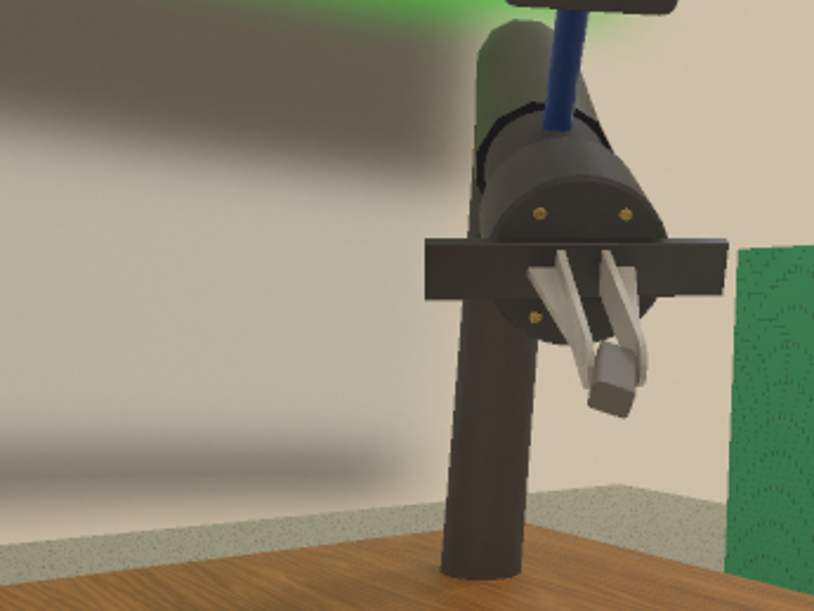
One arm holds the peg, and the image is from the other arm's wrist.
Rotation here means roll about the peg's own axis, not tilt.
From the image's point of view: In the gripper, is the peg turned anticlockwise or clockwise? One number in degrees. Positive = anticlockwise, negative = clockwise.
-17

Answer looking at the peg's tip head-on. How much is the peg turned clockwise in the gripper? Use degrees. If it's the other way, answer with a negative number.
17

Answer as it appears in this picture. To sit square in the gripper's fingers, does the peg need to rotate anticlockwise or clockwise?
Anticlockwise
